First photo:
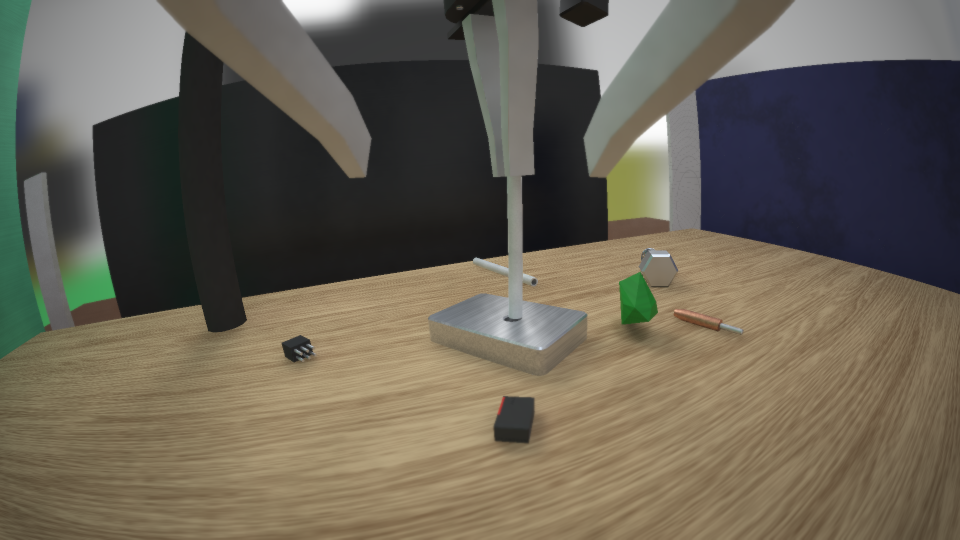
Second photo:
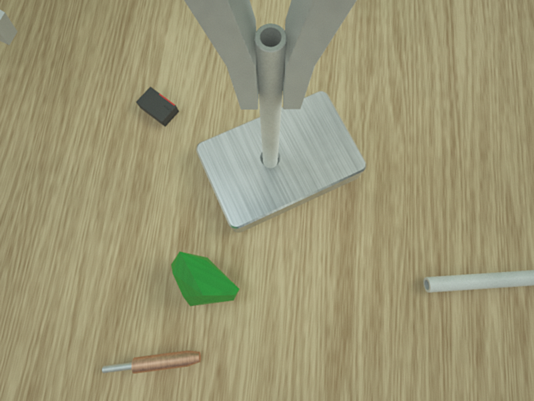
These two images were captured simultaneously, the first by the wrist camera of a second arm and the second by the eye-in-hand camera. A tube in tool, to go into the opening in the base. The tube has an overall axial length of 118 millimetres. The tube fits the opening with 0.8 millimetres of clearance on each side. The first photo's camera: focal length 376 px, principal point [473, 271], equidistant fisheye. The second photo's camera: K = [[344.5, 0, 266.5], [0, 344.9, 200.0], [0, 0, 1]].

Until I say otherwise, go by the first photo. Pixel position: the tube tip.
[515, 316]

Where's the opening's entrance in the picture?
[512, 317]

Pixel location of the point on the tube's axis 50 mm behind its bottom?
[515, 238]

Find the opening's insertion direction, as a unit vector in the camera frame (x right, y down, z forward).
[0.08, 0.96, 0.25]

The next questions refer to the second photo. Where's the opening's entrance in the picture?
[270, 157]

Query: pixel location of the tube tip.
[270, 161]

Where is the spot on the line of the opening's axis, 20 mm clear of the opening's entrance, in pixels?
[270, 144]

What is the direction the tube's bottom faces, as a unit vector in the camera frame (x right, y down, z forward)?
[0.01, 0.18, 0.98]

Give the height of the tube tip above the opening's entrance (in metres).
0.000 m

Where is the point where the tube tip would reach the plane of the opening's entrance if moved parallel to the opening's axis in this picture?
[270, 161]

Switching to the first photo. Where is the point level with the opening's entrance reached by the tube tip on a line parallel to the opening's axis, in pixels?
[515, 317]

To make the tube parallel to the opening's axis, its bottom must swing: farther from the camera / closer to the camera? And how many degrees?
Farther, 2 degrees

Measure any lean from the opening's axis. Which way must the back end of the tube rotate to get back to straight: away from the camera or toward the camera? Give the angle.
Toward the camera, 2°

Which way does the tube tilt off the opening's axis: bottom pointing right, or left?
Left

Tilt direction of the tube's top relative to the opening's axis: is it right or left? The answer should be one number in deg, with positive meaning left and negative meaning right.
-3

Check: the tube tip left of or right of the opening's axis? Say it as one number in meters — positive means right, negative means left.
0.002

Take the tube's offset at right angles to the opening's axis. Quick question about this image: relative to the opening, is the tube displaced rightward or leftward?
It's displaced rightward.

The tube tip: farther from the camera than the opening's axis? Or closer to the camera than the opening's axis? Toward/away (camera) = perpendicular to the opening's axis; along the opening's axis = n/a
Farther

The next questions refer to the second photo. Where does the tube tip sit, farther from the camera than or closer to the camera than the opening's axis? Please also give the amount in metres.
Closer, 0.002 m

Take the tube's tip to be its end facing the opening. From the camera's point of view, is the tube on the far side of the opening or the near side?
The near side
